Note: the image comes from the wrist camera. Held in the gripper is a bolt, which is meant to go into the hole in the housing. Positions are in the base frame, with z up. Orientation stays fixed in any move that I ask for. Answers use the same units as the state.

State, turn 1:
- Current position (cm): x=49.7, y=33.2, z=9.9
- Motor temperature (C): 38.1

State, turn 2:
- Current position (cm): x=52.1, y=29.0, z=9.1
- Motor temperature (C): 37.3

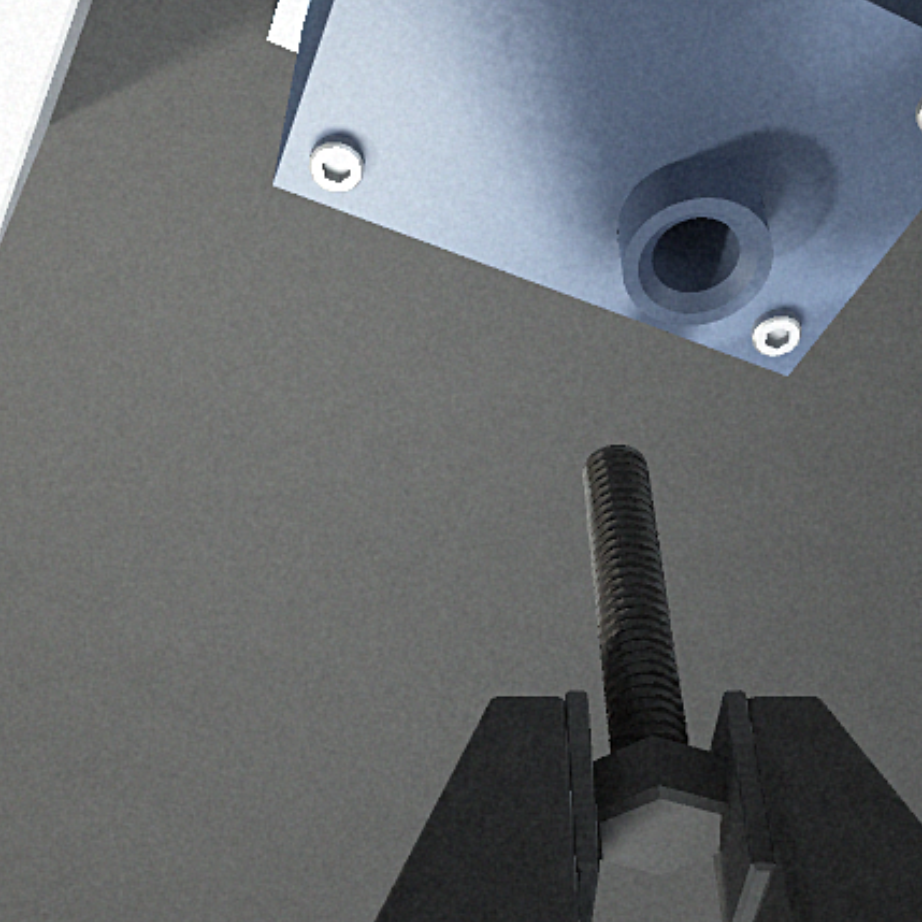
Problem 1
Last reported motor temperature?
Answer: 37.3 C
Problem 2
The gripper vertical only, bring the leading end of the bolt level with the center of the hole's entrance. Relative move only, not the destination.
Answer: x=0.0, y=0.0, z=-0.4
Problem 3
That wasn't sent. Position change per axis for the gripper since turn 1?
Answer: x=2.4, y=-4.2, z=-0.8
